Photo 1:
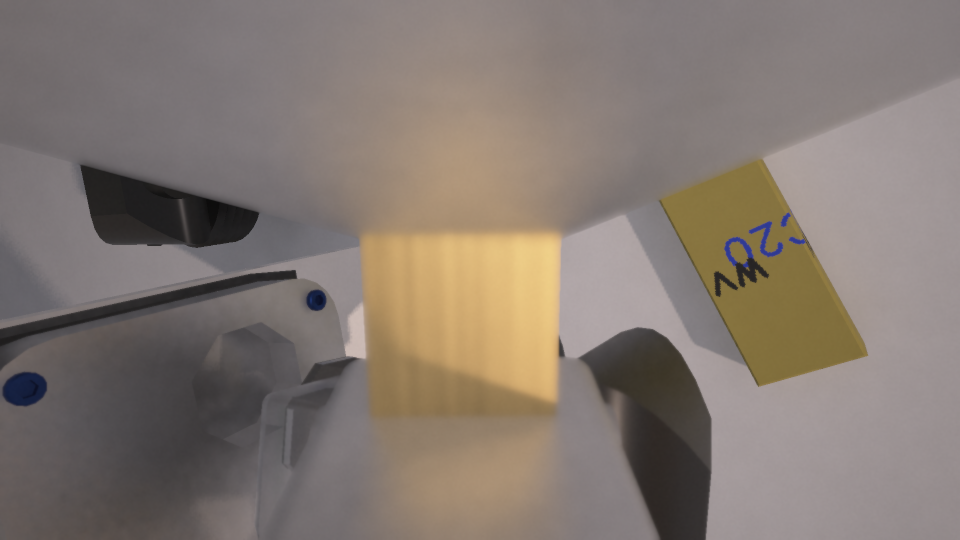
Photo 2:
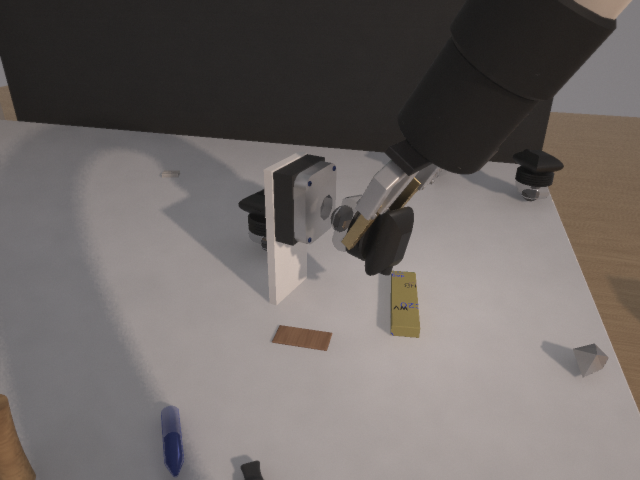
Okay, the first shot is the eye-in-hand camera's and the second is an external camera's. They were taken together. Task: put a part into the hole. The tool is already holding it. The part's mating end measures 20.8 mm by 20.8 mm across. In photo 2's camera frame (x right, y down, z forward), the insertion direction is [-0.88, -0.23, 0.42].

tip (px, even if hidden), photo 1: (305, 413)
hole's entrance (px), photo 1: (252, 383)
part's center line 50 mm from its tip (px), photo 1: (583, 479)
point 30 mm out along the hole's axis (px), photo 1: (371, 395)
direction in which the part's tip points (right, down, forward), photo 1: [-0.91, -0.08, 0.40]
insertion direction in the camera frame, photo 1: [-0.84, 0.05, 0.54]
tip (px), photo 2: (334, 214)
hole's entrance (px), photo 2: (326, 207)
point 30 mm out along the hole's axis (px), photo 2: (358, 214)
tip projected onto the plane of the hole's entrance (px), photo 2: (323, 212)
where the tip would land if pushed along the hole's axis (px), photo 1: (268, 408)
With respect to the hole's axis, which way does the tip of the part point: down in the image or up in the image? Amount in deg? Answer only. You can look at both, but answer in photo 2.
up, 10°
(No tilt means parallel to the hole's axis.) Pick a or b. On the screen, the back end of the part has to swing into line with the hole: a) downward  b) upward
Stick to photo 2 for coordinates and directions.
b
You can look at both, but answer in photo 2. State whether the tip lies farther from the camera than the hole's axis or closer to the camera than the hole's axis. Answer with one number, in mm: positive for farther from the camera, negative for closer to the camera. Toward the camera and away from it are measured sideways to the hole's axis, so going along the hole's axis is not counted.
-4
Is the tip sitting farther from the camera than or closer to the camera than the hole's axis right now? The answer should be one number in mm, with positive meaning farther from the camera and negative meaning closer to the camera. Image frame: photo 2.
-4
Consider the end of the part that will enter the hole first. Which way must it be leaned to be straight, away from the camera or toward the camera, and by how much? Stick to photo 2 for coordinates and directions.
Toward the camera, 5°
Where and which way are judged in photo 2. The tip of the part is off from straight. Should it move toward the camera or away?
toward
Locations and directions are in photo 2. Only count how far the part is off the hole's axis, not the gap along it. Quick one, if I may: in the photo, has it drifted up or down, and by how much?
Down, 4 mm
